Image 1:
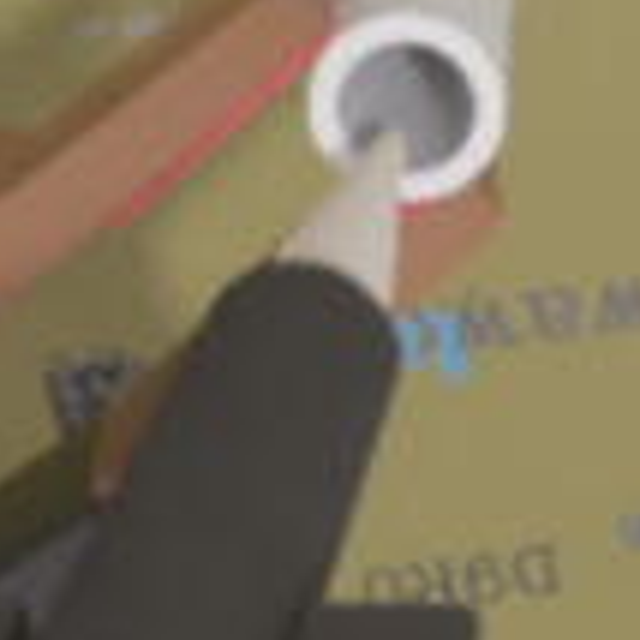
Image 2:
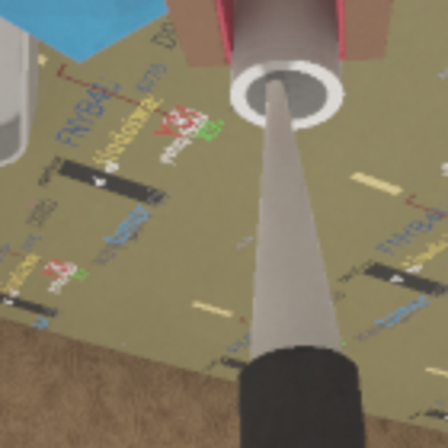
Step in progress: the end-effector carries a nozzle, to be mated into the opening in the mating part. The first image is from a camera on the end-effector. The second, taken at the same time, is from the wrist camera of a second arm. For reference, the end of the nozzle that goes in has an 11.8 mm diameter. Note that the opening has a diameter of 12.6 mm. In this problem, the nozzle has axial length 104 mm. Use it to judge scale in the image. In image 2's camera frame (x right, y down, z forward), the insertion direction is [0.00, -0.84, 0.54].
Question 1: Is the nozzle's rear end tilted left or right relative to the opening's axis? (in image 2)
Right
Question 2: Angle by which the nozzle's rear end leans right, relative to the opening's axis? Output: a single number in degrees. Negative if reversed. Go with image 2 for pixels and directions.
3
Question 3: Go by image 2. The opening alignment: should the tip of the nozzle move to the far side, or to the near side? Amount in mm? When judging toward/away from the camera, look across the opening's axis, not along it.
3.0 mm to the far side
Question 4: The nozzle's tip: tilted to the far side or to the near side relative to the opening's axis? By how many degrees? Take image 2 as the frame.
3° to the far side
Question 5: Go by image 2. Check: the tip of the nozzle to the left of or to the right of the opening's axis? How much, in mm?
1.7 mm left
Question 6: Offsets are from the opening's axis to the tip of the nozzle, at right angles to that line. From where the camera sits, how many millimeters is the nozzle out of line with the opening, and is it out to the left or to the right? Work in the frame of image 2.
1.7 mm, to the left
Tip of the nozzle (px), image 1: (391, 143)
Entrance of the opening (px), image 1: (406, 108)
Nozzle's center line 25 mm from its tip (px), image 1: (347, 245)
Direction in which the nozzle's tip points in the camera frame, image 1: [0.08, -0.28, 0.96]
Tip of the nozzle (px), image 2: (275, 85)
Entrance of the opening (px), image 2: (286, 96)
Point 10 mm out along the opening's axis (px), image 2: (287, 151)
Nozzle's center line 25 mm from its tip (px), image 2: (286, 227)
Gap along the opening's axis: 0.2 mm
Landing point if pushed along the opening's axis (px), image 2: (275, 84)
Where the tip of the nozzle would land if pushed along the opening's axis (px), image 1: (391, 142)
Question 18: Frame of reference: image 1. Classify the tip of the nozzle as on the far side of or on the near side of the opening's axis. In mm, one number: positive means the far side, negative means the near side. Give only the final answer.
3.3
